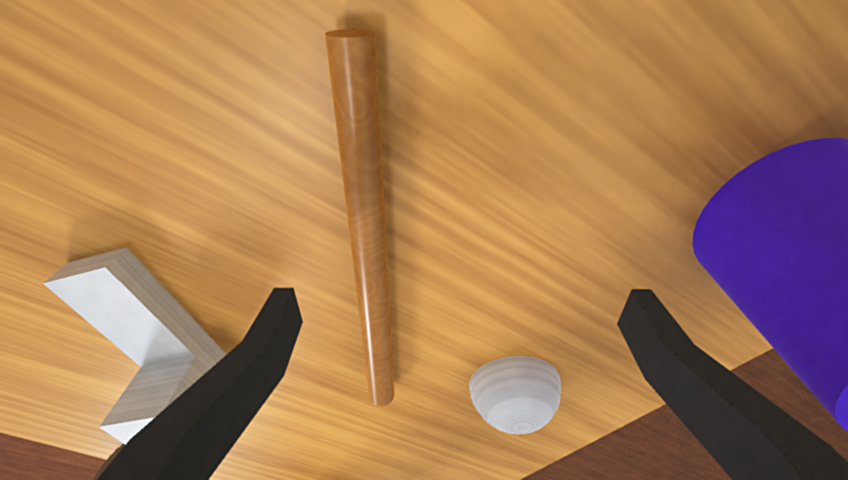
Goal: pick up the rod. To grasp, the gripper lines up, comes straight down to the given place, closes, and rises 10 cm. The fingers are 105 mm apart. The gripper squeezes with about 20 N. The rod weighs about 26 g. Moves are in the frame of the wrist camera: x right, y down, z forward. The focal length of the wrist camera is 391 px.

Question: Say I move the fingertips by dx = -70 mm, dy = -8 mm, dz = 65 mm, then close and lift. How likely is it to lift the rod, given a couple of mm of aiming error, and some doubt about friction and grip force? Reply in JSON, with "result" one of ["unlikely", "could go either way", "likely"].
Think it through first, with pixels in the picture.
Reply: Open fingertips: [199, 268] and [412, 269]
Their height above the table: 5 mm
Way in: clear.
The fingers overlap it by 11 mm from their tips.
Width at the pads: 15 mm
Once gripped, the pads press on it head-on.
Weight: about 26 g
Center of mass: [371, 272], 0 mm horizontally from the middle of where it's gripped
The pads can hold that.
Answer: {"result": "likely"}

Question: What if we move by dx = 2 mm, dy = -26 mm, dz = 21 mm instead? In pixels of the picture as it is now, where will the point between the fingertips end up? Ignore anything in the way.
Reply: [460, 227]

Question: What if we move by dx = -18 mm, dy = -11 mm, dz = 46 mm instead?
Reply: [410, 264]

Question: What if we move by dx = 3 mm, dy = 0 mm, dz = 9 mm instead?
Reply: [465, 302]

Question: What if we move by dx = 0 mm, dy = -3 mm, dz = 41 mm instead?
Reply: [451, 282]
